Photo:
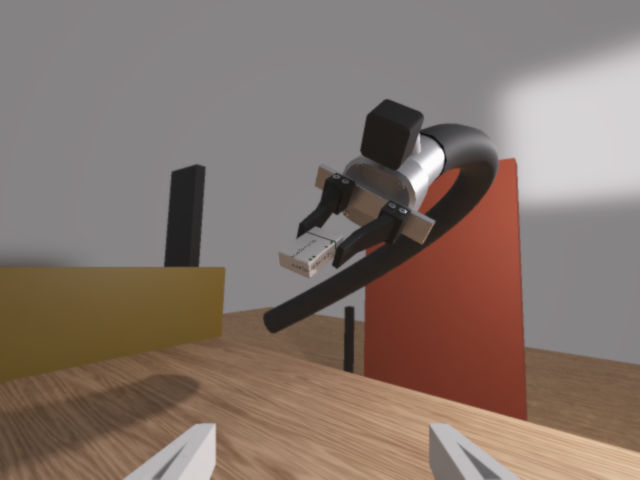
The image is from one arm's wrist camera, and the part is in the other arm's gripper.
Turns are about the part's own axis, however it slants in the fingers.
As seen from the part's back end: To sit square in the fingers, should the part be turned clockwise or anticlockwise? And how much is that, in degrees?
18° anticlockwise
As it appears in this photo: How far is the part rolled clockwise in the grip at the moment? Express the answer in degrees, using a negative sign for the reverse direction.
-18
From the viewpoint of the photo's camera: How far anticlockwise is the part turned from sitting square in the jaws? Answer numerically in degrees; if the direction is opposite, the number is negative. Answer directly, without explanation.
18
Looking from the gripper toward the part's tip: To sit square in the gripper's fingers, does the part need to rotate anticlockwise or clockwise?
anticlockwise
